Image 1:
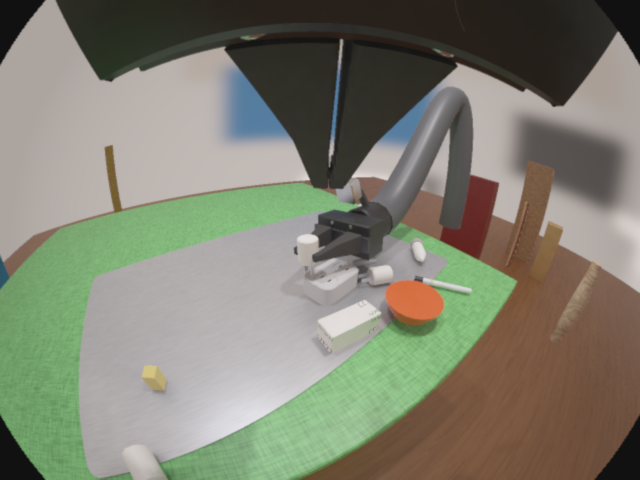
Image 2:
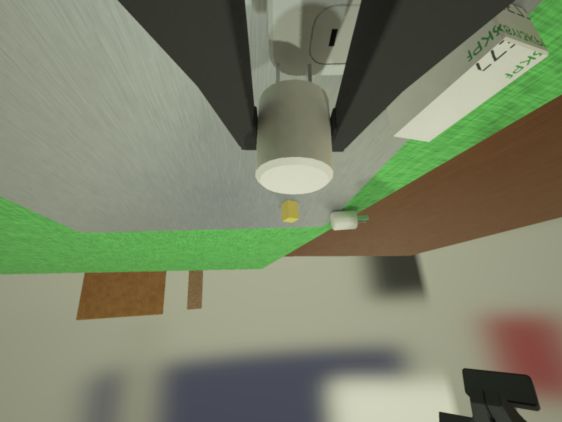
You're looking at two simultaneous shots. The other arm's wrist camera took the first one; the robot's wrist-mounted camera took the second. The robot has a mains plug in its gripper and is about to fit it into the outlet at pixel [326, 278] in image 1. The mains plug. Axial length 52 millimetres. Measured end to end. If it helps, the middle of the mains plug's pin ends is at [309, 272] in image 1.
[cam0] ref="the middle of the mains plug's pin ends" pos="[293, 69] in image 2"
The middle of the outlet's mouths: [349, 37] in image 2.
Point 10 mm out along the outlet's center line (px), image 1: [326, 272]
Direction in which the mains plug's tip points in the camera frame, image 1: [0.03, 0.92, 0.38]
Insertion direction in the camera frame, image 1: [-0.03, 0.91, 0.42]
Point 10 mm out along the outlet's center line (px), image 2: [353, 56]
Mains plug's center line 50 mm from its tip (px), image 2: [294, 177]
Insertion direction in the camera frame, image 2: [-0.06, -0.94, 0.34]
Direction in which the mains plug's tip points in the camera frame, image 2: [0.01, -0.94, 0.33]
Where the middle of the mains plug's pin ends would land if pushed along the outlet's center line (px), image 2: [292, 61]
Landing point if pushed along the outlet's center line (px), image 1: [309, 275]

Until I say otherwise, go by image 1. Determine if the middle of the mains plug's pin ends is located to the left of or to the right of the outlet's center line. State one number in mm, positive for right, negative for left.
-23

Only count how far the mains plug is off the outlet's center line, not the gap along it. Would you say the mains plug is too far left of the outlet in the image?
Yes

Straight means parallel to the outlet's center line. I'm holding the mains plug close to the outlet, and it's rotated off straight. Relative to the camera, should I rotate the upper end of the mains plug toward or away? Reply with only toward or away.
toward

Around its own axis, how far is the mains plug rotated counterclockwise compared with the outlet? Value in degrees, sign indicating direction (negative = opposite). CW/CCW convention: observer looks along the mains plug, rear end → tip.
+0.4

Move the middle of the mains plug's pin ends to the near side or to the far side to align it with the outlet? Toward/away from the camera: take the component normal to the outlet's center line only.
Near side

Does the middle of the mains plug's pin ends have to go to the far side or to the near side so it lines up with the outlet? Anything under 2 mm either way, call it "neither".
Near side

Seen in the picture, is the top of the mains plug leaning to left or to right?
left

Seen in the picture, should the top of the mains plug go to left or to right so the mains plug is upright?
right
